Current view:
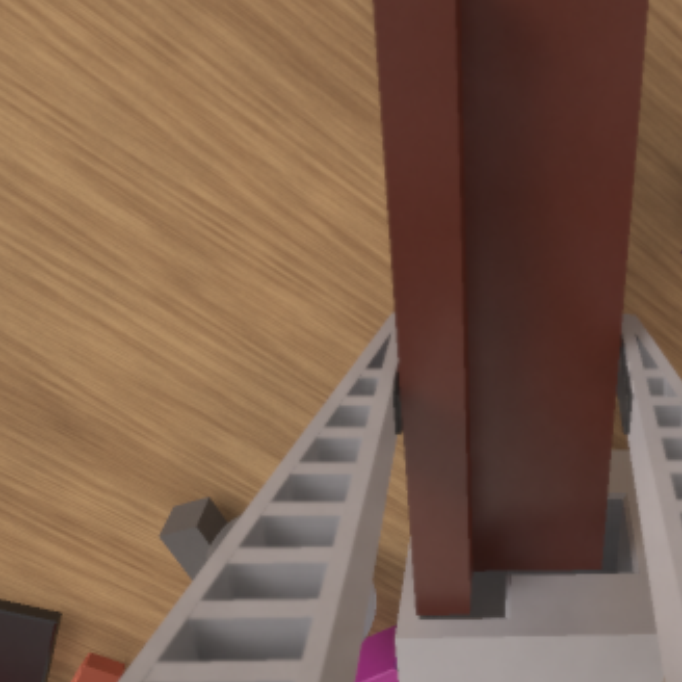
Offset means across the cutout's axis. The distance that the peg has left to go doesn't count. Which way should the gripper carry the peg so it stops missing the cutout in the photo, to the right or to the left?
It should carry it to the right.
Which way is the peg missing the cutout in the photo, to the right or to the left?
It's missing it to the left.
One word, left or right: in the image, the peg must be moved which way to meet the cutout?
right
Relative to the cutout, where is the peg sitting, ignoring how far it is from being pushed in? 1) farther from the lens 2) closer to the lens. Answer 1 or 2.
2
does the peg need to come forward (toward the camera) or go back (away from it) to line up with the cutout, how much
back, 2.7 mm
